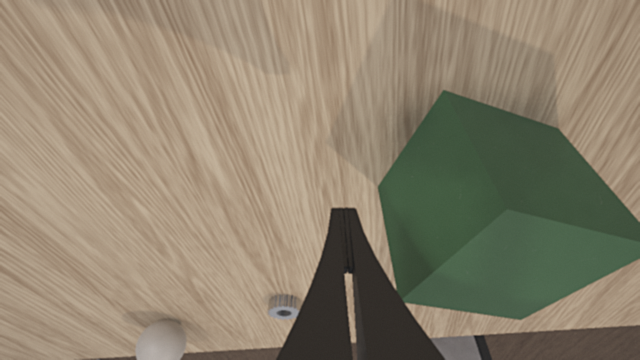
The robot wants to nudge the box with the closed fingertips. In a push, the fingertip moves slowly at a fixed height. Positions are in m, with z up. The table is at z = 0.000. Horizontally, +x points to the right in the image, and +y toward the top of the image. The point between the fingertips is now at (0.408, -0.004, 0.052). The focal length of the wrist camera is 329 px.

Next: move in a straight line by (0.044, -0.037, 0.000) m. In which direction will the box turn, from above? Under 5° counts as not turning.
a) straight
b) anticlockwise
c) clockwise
b

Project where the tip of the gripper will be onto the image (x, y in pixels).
(437, 261)

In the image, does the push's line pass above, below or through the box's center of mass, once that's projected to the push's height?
Below it

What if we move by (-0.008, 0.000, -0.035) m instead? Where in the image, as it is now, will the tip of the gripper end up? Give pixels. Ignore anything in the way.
(318, 148)

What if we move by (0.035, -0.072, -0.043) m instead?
(390, 230)

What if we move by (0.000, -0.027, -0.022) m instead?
(337, 210)

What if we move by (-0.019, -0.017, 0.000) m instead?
(294, 237)

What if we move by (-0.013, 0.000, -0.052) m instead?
(308, 125)

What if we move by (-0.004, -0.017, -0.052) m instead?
(327, 152)

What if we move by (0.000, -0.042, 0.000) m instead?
(338, 269)

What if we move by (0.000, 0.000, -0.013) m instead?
(341, 185)
